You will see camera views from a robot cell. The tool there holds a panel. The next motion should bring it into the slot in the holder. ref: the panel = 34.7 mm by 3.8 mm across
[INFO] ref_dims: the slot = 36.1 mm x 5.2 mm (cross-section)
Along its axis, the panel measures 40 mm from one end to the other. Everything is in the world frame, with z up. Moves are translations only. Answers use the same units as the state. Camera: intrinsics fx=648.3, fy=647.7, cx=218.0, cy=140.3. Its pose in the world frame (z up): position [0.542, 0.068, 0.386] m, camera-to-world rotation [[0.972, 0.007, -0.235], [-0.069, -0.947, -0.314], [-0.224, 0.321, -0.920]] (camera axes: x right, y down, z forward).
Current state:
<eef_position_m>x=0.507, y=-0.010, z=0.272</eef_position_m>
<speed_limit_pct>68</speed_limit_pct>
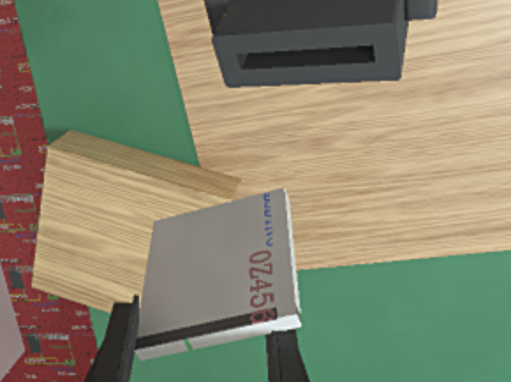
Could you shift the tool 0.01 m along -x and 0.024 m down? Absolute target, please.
x=0.497, y=-0.010, z=0.248
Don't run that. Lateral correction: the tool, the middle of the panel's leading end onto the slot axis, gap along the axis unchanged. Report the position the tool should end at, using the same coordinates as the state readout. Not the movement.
x=0.523, y=0.011, z=0.282
